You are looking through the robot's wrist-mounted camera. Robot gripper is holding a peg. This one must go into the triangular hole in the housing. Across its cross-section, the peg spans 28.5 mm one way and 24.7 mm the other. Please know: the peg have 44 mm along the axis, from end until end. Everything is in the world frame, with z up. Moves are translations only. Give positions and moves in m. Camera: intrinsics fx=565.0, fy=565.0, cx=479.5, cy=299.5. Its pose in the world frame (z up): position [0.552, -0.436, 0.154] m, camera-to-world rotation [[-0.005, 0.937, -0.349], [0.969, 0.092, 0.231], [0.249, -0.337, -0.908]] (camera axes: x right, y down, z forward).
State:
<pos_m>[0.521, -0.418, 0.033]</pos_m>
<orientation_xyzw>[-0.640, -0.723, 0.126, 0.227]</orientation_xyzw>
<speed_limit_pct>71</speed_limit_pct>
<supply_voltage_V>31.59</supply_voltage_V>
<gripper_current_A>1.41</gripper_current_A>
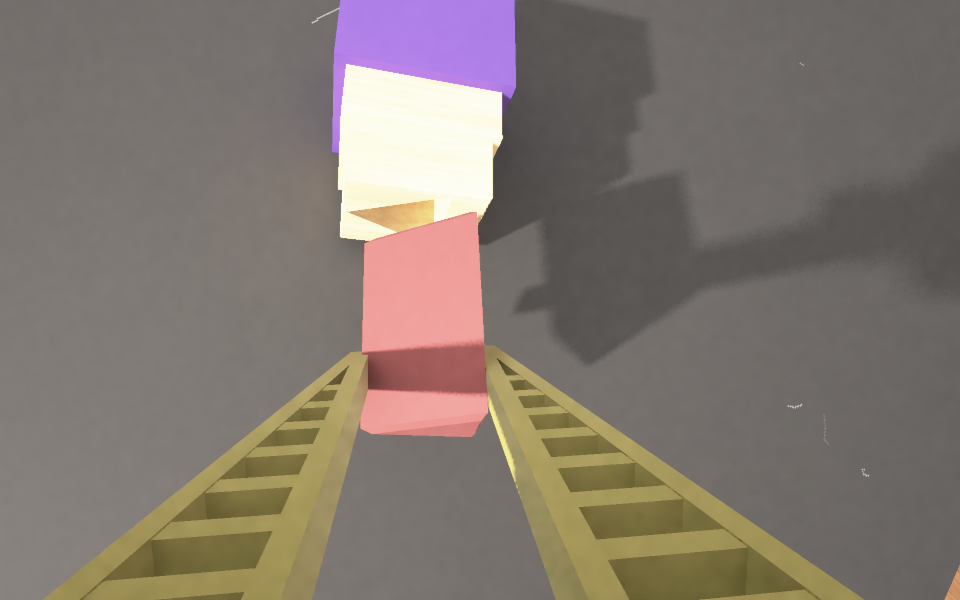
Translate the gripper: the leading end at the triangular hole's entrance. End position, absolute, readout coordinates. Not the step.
[0.508, -0.422, 0.017]
